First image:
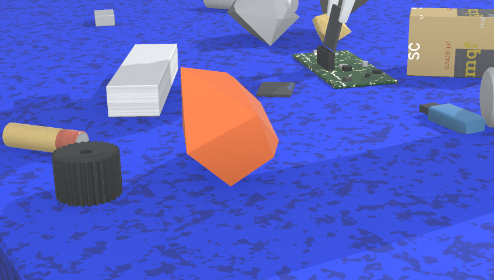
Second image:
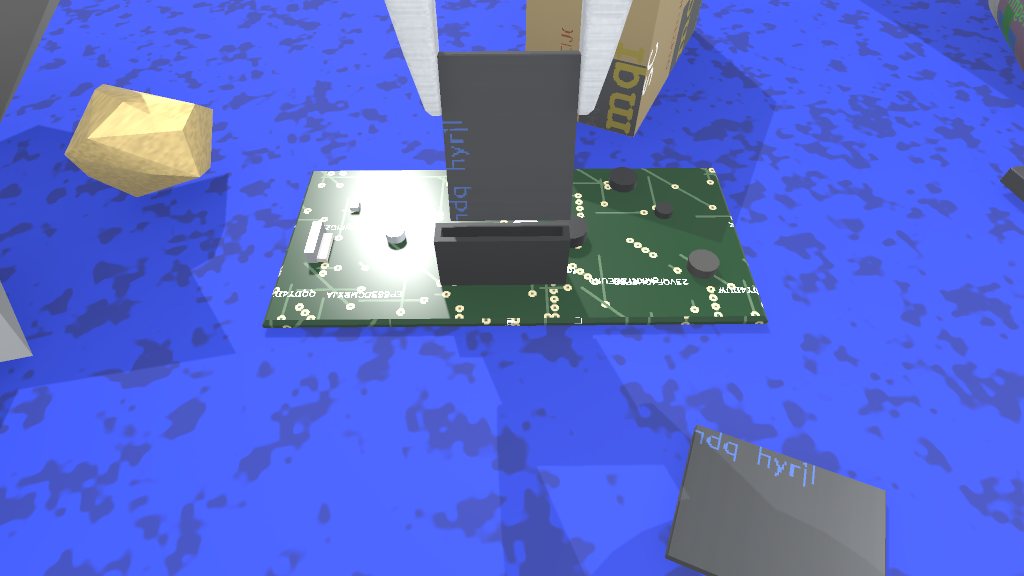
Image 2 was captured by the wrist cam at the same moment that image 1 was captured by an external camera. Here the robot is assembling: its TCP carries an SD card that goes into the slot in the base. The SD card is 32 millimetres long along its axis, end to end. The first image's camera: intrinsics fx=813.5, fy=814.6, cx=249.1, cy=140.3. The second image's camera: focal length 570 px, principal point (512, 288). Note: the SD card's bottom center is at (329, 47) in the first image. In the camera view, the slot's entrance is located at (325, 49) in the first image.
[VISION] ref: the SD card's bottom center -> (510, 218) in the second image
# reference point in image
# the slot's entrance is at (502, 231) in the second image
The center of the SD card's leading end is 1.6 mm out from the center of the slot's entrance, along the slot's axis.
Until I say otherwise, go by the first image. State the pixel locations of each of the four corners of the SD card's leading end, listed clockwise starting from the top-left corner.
(322, 44), (325, 44), (335, 51), (333, 50)

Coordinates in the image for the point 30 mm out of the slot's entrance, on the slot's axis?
(326, 10)

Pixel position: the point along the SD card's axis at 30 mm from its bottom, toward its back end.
(338, 9)

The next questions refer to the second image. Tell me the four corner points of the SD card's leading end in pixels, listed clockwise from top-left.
(451, 216), (569, 215), (570, 220), (450, 221)

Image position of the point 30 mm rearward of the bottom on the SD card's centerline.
(509, 64)

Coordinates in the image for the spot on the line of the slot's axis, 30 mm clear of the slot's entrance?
(498, 100)

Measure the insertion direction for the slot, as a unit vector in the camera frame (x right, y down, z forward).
[0.00, 0.63, 0.78]

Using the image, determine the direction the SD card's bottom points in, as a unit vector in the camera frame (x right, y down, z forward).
[0.00, 0.80, 0.61]

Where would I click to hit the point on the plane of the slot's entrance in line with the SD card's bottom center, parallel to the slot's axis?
(510, 224)

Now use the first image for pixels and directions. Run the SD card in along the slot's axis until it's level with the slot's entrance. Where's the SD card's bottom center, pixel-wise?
(329, 49)

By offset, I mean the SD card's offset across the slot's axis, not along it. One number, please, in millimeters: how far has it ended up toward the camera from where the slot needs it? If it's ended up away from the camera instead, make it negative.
+0.9 mm

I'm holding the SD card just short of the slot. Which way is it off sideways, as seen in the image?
Right.

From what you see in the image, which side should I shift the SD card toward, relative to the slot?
The left

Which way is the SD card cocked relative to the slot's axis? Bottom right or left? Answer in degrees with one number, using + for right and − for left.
-13

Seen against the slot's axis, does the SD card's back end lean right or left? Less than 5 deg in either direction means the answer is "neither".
right

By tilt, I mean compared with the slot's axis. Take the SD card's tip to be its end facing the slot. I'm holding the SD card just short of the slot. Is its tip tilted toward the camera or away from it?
Toward the camera.

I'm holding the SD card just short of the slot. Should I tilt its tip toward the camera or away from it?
Away from the camera.

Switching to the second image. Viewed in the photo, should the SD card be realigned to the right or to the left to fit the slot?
Left

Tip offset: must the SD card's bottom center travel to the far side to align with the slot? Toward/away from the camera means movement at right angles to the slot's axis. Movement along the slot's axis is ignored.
no

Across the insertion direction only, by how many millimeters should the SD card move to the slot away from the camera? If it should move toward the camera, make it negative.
-2.1 mm
